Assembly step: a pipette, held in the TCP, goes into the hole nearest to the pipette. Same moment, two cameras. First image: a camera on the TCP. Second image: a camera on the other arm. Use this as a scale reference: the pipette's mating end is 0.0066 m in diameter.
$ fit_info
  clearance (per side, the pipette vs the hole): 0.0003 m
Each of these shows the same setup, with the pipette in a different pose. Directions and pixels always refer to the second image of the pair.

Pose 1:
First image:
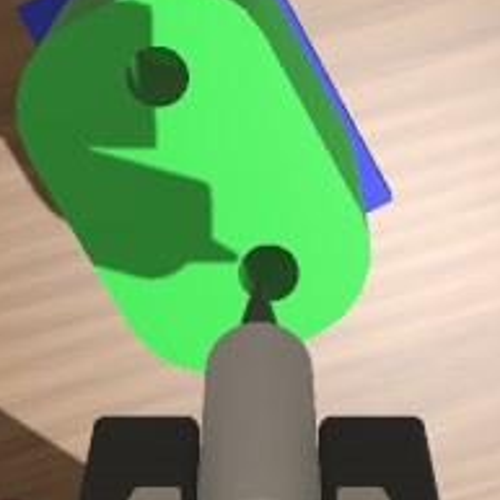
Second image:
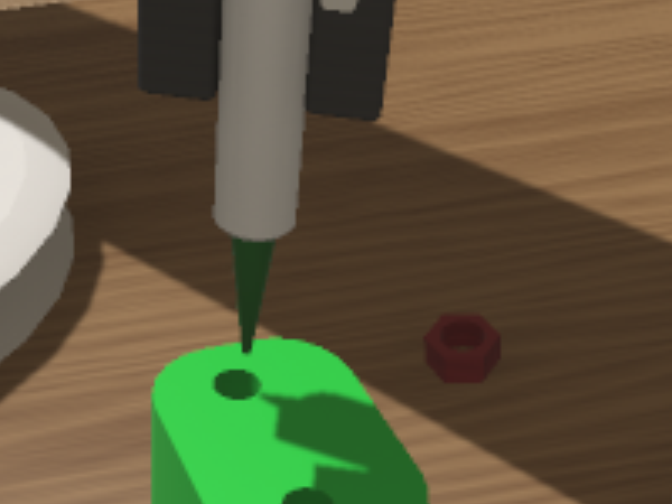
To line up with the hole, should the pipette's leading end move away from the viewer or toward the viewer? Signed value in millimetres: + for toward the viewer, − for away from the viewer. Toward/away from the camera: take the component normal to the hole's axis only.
-1.0

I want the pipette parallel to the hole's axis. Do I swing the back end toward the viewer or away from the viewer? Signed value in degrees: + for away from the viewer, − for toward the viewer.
-3
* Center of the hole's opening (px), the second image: (237, 384)
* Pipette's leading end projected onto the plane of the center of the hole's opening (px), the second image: (243, 388)
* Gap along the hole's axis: 6.9 mm

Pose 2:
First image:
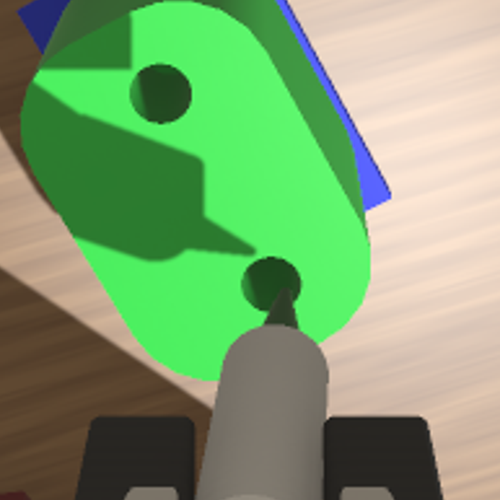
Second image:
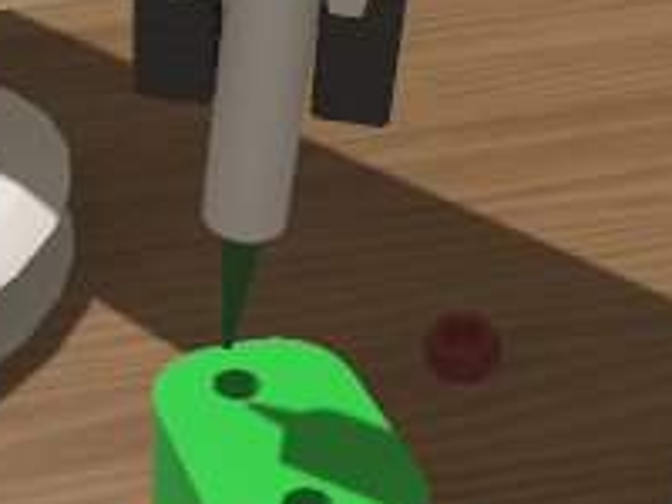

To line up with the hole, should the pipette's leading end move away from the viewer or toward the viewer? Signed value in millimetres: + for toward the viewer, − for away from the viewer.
-2.6

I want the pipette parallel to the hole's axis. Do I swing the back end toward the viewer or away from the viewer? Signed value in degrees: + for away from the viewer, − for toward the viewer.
2
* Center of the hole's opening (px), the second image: (237, 384)
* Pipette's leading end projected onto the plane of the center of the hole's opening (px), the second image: (224, 394)
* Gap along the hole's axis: 8.8 mm

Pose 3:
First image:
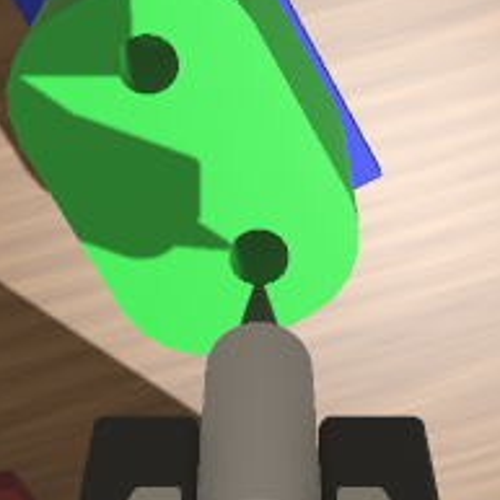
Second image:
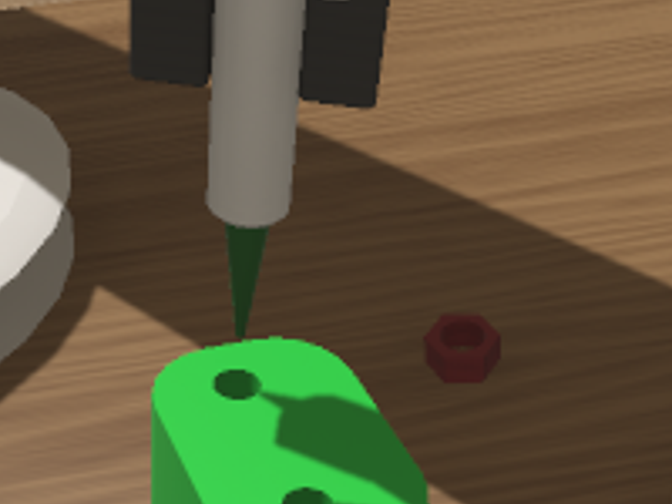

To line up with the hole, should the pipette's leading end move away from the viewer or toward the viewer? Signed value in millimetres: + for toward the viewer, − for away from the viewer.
0.0

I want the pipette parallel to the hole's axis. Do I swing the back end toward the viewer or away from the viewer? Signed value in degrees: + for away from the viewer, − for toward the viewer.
0
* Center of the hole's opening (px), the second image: (237, 384)
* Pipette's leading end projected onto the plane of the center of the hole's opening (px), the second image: (237, 384)
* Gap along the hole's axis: 9.1 mm

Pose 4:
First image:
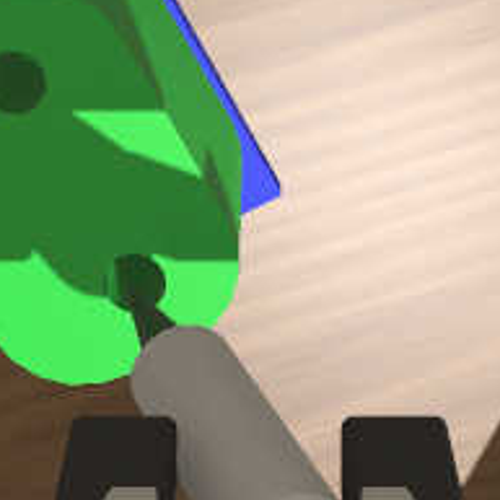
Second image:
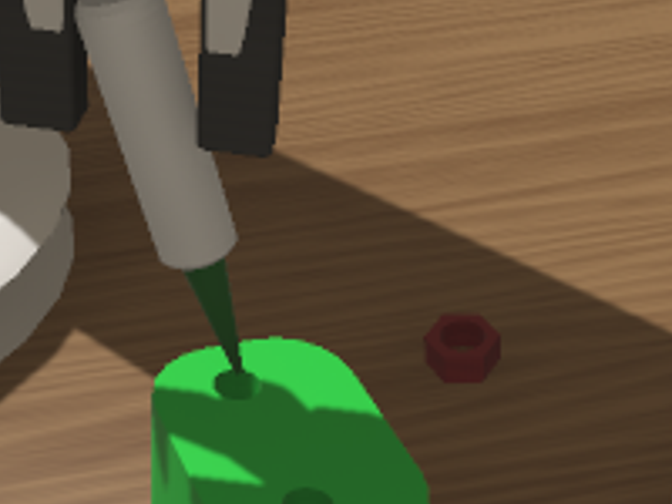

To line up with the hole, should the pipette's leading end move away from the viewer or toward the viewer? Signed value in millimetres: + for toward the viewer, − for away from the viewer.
0.0

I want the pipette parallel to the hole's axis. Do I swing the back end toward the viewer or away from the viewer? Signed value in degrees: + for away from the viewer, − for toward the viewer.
-2
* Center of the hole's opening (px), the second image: (237, 384)
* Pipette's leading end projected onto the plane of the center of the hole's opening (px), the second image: (238, 384)
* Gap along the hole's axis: 2.4 mm
